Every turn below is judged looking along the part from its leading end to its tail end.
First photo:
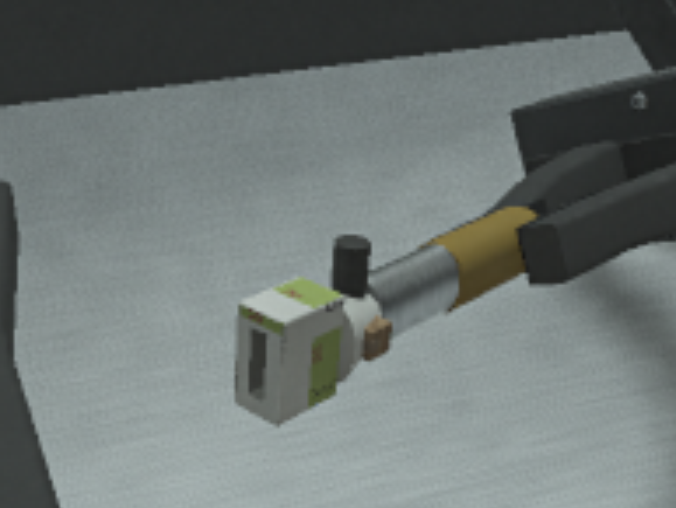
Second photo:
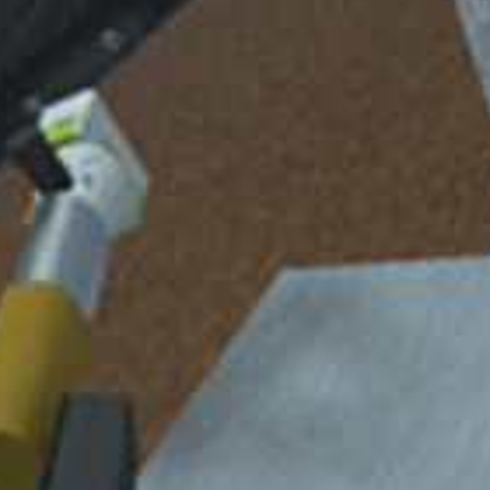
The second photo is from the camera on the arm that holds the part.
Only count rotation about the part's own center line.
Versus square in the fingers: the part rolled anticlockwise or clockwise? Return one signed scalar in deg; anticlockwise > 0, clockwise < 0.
-24
